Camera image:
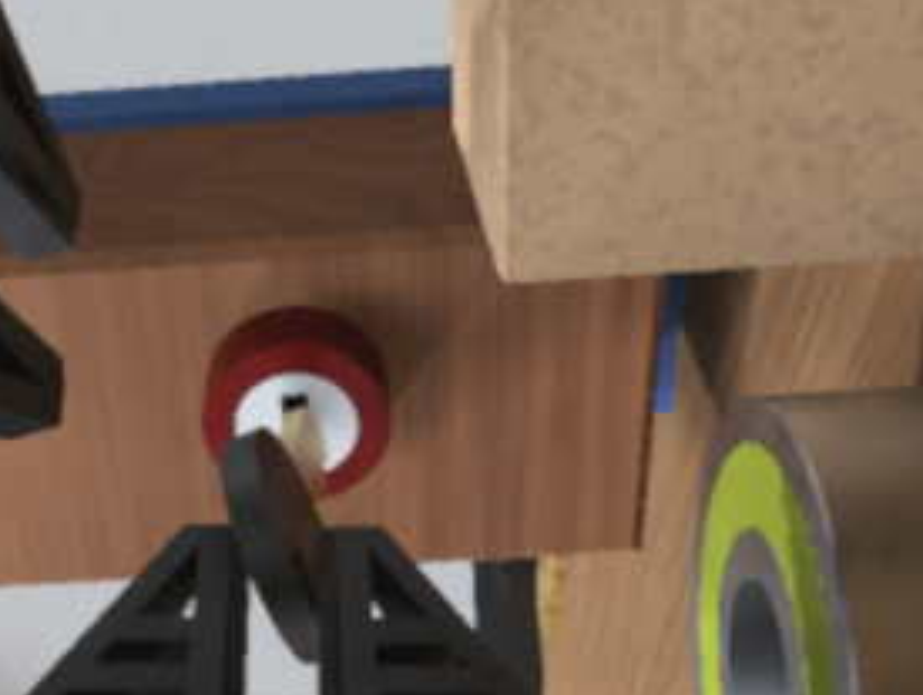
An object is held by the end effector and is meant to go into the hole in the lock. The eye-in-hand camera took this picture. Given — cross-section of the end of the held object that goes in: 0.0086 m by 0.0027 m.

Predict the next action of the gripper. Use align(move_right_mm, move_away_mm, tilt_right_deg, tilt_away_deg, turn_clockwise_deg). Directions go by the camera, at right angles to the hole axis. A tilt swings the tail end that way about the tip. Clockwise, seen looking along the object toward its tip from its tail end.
align(-1.8, 0.1, 4, 17, 20)
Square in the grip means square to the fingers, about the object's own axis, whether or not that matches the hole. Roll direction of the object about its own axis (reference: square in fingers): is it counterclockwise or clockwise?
counterclockwise
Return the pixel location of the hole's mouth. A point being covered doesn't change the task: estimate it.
[296, 426]
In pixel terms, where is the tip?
[311, 435]
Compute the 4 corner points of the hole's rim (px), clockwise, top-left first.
[279, 394], [307, 392], [313, 458], [286, 459]
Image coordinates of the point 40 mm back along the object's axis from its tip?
[285, 558]
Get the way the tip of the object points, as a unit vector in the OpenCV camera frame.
[0.06, -0.37, 0.93]
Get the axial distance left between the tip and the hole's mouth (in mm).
2 mm
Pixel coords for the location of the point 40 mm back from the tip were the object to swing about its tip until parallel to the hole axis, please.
[312, 662]
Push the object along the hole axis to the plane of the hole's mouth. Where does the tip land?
[311, 426]
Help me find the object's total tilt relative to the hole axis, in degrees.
17°
